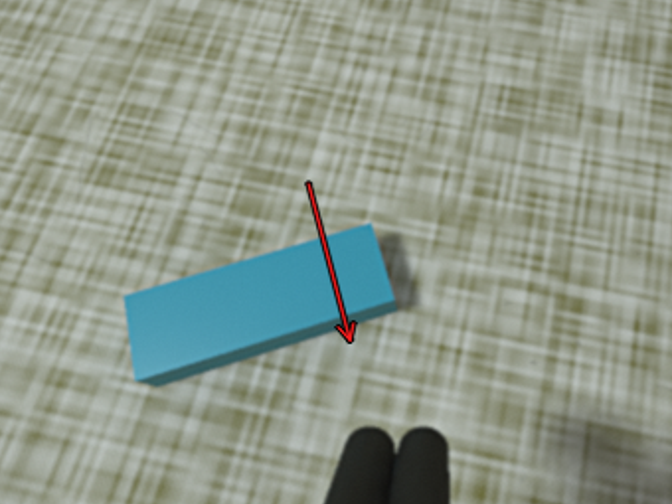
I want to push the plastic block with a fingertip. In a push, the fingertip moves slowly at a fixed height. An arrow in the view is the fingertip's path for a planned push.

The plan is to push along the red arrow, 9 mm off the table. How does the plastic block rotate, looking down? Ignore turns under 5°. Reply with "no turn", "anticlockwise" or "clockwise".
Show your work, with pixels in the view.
The push goes from [308, 183] to [349, 340].
In the view, it goes mostly down.
The center of mass is at [265, 303].
The push's line passes right of the center of mass.
Pushing down, right of the center of mass, turns it clockwise.
Answer: clockwise
